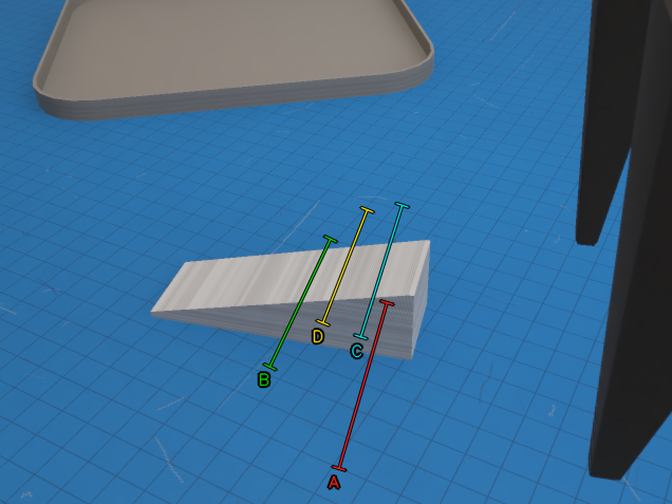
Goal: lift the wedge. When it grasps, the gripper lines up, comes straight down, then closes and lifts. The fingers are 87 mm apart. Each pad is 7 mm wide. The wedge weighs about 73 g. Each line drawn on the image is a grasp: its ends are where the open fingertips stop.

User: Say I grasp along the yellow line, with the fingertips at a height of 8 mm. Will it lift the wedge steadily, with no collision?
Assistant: No
